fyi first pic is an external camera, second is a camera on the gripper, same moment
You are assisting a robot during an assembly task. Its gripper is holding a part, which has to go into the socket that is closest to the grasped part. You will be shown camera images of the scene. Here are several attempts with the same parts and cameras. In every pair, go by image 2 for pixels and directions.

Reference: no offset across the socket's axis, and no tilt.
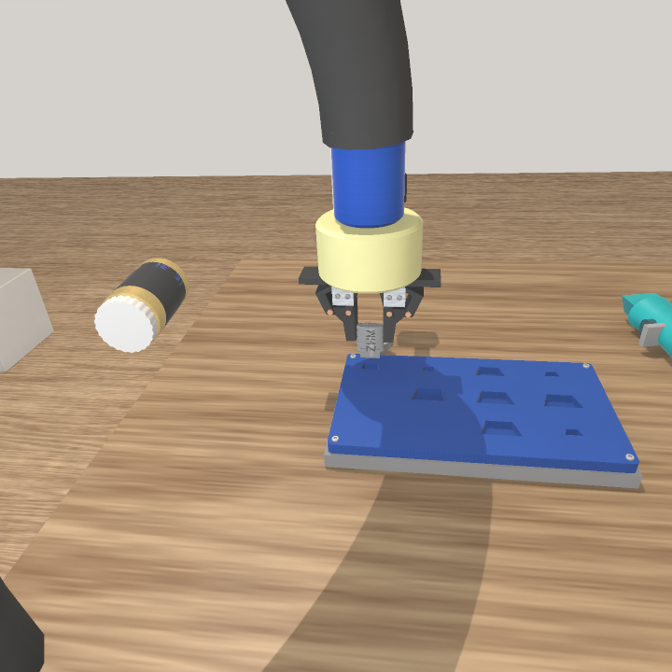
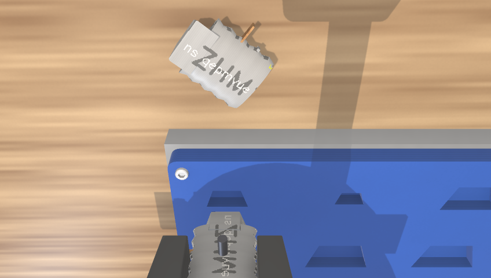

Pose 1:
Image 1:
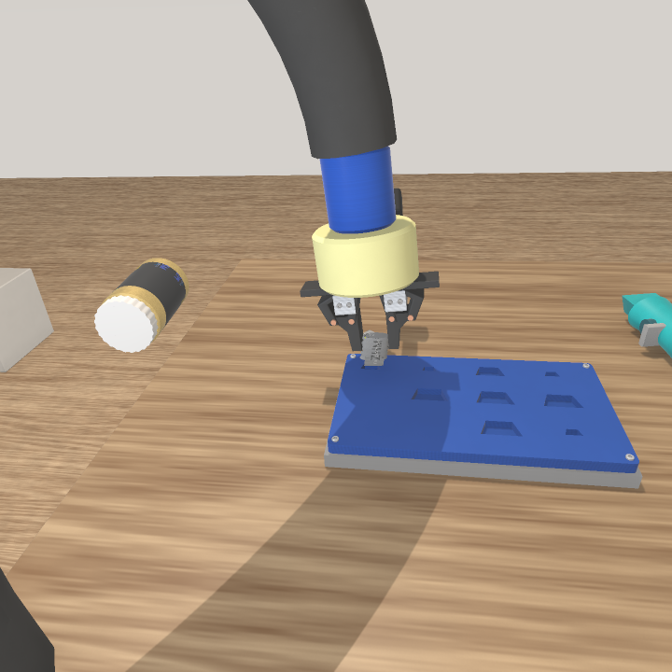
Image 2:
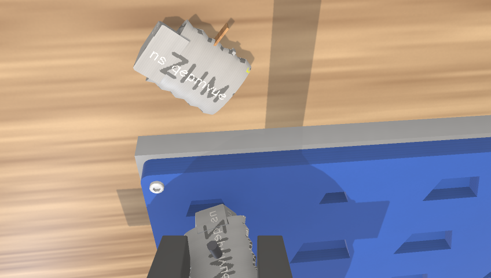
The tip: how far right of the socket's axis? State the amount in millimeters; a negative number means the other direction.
2
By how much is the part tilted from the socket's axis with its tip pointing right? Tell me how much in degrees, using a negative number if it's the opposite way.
-7
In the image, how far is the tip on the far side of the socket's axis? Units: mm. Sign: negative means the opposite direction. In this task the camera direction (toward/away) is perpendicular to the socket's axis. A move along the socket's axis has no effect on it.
-1
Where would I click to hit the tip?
[212, 213]
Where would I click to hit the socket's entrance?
[207, 207]
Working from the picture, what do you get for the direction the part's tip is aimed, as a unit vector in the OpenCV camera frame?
[-0.22, -0.70, 0.68]

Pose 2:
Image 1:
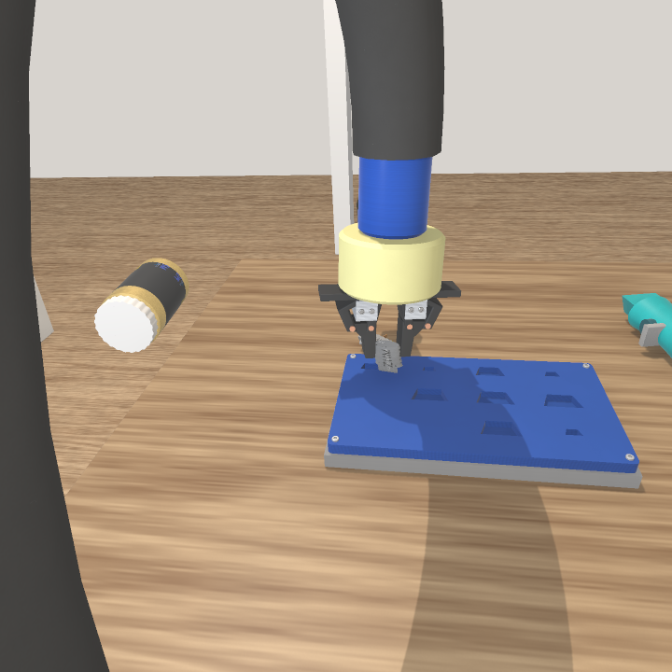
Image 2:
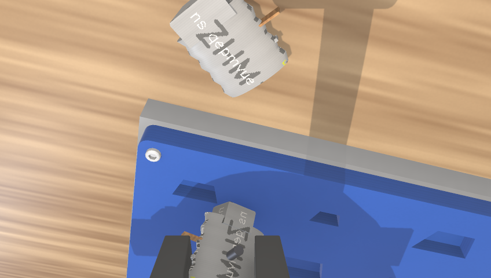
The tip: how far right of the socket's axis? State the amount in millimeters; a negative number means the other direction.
16
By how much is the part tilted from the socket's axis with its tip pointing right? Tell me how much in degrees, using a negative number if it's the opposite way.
7
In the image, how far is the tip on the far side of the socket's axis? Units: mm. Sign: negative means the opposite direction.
6
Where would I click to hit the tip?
[238, 210]
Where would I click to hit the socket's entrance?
[196, 191]
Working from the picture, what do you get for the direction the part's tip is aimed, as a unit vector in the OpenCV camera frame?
[0.20, -0.77, 0.61]
